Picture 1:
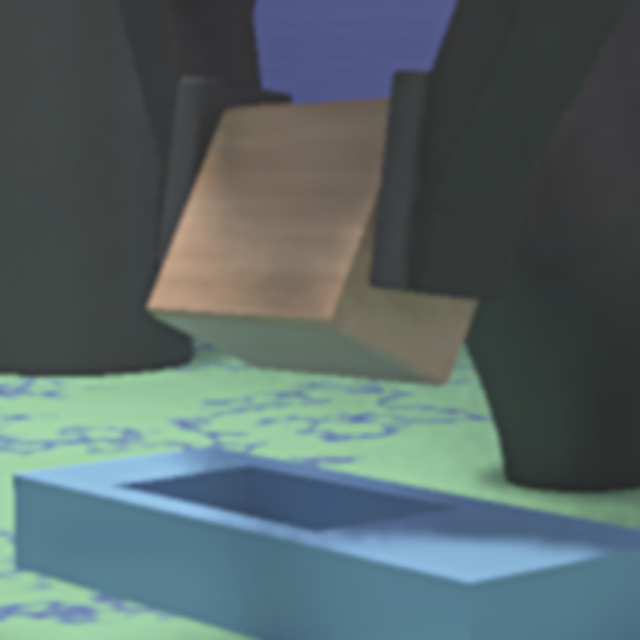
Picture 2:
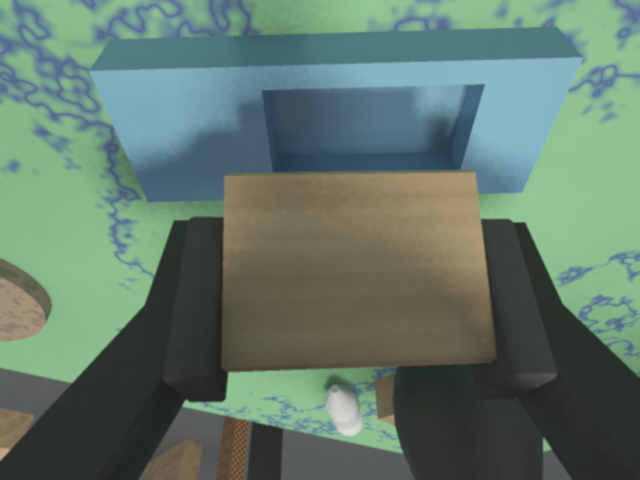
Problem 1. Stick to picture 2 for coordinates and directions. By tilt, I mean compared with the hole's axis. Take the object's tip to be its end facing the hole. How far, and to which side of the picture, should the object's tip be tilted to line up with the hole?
3° to the left
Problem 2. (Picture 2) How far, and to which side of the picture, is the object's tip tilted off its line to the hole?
3° to the right
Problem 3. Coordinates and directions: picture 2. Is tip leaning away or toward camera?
toward
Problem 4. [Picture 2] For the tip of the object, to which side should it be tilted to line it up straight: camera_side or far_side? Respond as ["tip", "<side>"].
["tip", "far_side"]
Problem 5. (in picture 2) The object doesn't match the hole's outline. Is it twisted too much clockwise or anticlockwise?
clockwise
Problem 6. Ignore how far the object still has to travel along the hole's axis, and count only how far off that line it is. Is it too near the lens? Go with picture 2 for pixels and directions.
Yes
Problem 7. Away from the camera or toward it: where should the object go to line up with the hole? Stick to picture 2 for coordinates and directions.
Away from it
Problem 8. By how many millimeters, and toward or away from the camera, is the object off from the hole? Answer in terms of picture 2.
3.9 mm toward the camera.
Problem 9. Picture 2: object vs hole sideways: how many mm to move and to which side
6.1 mm, right
